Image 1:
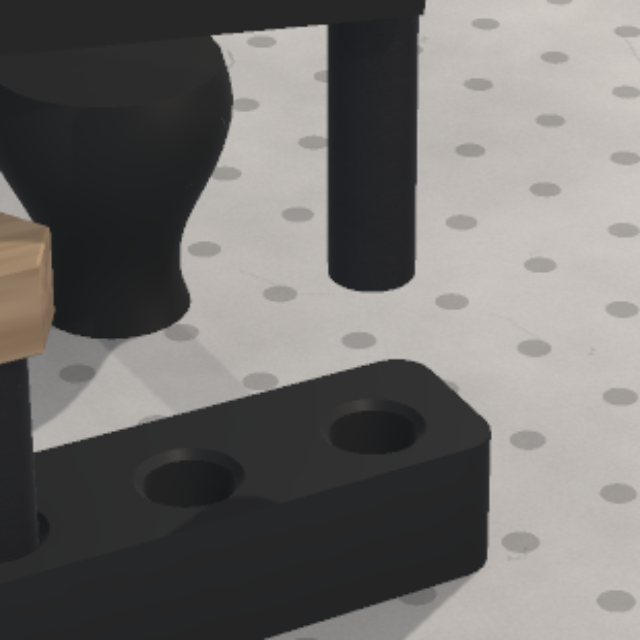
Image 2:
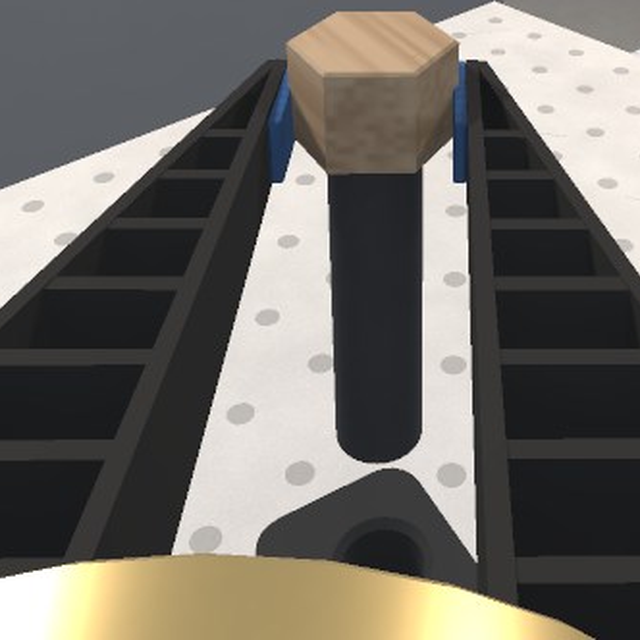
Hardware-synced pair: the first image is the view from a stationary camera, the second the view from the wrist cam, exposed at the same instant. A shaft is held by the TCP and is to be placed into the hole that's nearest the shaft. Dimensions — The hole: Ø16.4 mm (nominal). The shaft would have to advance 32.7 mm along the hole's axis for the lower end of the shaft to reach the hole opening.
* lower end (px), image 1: (371, 271)
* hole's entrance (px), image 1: (373, 426)
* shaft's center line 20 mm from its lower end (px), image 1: (372, 171)
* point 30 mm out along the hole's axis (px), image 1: (373, 284)
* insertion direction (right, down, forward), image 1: [-0.09, 0.86, 0.49]
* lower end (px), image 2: (379, 428)
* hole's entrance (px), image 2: (382, 561)
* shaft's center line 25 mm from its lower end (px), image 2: (377, 314)
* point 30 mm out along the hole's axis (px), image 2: (379, 438)
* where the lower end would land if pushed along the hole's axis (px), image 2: (382, 563)
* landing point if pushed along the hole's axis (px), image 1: (370, 426)
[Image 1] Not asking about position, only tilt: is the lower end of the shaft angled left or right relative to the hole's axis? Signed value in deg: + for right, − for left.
0.0
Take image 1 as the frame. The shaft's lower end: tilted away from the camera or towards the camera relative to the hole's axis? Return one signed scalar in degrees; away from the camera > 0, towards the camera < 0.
0.3
